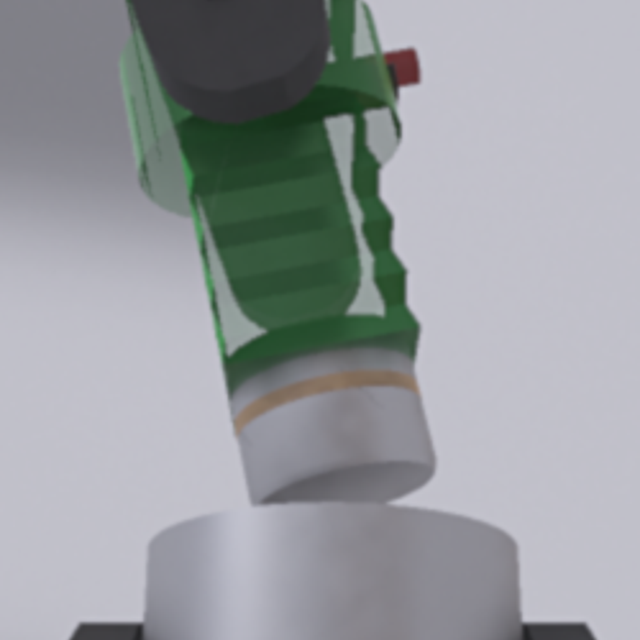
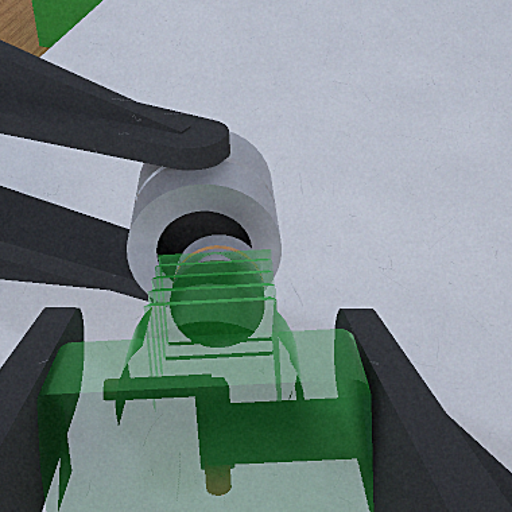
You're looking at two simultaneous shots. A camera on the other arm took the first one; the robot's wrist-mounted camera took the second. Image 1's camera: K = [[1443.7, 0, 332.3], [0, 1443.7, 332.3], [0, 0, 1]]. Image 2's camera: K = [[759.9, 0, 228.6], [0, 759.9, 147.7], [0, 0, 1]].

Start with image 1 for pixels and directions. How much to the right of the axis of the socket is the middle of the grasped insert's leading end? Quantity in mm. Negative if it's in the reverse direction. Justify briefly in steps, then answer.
Leading end at [345, 492], socket at [332, 553]
Gap along the axis ≈ 5.6 mm
Pushed straight in, it lands at [346, 561]
Its miss has a component of 13.3 px to the right
Scale that way ≈ 12.91 px/mm
Offset = 13.3 / 12.91 = 1.0 mm
Answer: 1.0
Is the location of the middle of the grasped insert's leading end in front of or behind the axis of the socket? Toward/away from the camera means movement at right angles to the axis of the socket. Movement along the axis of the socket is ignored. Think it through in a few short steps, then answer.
Image 1: leading end at [345, 492], socket at [332, 553]
Image 2: leading end at [219, 274], socket at [204, 252]
Let g be the gap along the axis, d the offset away from image 1's camera, and s the offset to the right in image 1
s ≈ 1.0 mm
In image 1 it looks 4.8 mm out along the axis: 0.97 g - 0.24 d = 4.8
In image 2 it looks 2.7 mm across the axis (right is positive): 1.0 d + 0.08 s = 2.7
Solving: g = 5.6 mm, d = 2.6 mm
Answer: Behind
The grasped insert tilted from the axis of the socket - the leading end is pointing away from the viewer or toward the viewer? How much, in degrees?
1 degree away
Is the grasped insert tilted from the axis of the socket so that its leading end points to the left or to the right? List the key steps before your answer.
Leading end at [345, 492]
30 mm back along its center line: [273, 165]
If it were straight, that would be at [344, 163]
The difference has a component of 70.9 px to the left
At about 11.42 px/mm, that's 70.9 / 11.42 = 6.2 mm
Its rear end leans asin(6.2 / 30) = 12° that way, so its leading end points to the right
Answer: Right
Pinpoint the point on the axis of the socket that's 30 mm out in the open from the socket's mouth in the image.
[332, 206]
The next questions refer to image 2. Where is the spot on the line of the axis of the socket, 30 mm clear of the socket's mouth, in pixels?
[202, 365]
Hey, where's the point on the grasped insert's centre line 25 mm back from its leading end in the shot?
[214, 343]
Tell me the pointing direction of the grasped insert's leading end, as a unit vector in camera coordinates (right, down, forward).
[0.02, -0.23, 0.97]
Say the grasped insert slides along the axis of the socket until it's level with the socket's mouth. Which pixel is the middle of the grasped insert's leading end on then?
[219, 256]
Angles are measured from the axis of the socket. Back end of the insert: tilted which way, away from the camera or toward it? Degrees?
Toward the camera, 12°
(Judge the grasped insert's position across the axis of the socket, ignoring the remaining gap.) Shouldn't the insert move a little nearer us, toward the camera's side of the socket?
Yes
